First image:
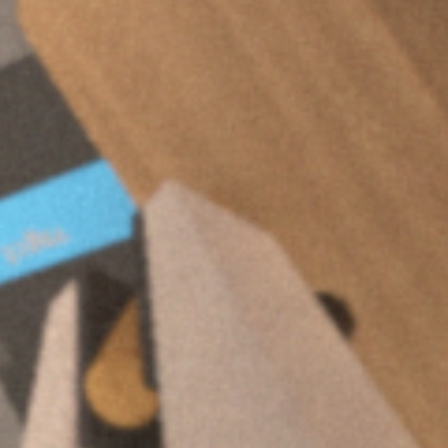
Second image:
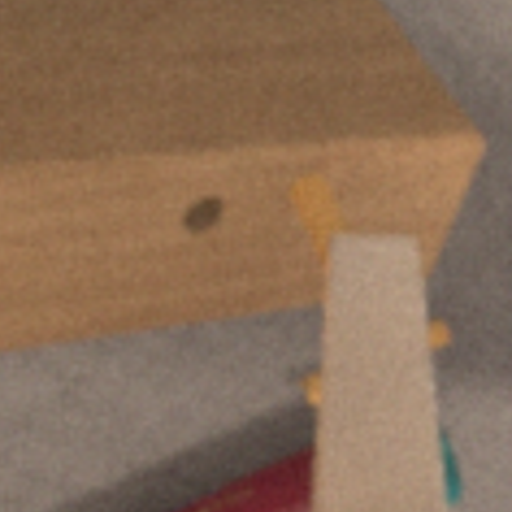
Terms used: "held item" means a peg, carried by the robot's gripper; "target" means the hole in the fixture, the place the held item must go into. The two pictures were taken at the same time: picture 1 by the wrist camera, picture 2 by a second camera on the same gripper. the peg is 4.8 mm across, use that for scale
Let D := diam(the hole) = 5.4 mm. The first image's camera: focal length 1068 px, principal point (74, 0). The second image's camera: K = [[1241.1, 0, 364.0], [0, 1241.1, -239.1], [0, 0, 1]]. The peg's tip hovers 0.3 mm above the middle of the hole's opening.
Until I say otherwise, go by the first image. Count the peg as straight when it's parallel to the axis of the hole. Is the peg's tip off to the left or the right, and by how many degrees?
The left, 2°
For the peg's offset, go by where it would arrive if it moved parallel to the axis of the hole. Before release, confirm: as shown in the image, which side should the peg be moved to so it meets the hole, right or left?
Right
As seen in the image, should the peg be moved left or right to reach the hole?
Right
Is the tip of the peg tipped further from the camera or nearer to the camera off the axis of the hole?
Further
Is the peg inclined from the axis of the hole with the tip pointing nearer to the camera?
No
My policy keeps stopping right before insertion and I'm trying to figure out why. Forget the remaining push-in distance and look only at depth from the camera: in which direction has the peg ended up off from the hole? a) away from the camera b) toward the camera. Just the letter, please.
b
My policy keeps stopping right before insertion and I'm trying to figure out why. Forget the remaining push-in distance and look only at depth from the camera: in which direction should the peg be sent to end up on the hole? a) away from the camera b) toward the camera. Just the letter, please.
a
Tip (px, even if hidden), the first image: (211, 220)
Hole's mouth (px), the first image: (323, 320)
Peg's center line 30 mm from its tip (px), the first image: (122, 391)
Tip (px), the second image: (305, 184)
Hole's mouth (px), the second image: (205, 216)
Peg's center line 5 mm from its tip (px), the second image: (321, 216)
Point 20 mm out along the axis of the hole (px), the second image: (267, 349)
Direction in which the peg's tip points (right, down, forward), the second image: [-0.43, -0.51, 0.75]
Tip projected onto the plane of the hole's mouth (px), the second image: (304, 183)
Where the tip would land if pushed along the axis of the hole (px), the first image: (212, 219)
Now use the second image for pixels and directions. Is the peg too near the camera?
No
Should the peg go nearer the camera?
Yes
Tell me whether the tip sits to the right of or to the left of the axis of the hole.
Right
